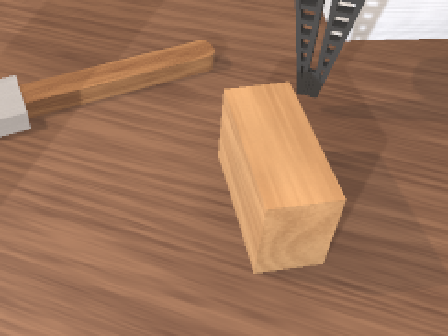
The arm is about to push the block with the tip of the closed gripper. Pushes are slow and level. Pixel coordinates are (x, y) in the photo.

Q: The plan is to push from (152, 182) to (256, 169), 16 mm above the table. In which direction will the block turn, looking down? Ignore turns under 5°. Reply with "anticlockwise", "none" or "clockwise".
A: clockwise
